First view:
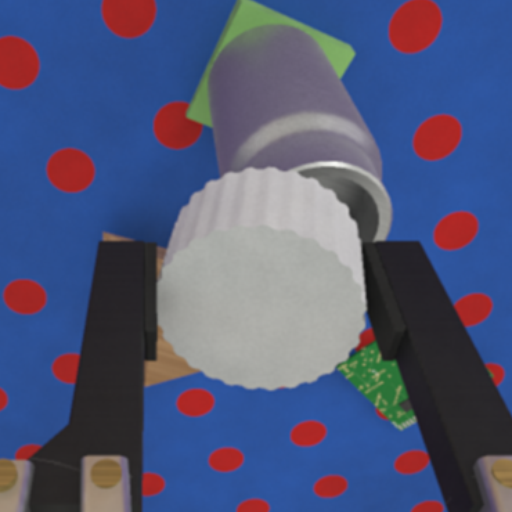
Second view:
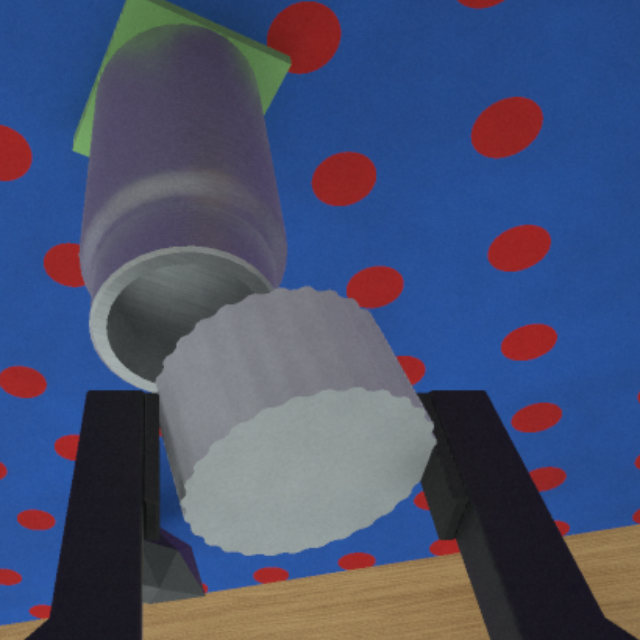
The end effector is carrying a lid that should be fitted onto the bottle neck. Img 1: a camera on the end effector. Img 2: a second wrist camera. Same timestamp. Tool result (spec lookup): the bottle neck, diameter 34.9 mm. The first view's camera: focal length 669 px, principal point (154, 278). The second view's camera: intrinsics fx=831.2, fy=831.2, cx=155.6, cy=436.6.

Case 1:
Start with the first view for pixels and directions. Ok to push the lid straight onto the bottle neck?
Not yet. Tilt the lid's tail end 10 degrees to the right and 5 degrees further from the camera, pivoting on its leading end. Move the lid 12.7 mm to the right and 6.6 mm further from the camera. Then guide it straight on.
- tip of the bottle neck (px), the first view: (317, 229)
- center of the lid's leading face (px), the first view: (263, 250)
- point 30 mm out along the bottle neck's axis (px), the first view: (345, 313)
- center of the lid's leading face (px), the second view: (268, 381)
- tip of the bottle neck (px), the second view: (185, 330)
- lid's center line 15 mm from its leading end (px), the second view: (295, 445)
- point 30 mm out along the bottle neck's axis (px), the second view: (190, 454)
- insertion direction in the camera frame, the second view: [0.00, -0.73, 0.68]
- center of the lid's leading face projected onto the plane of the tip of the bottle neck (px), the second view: (263, 338)
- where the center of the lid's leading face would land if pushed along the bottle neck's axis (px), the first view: (257, 222)
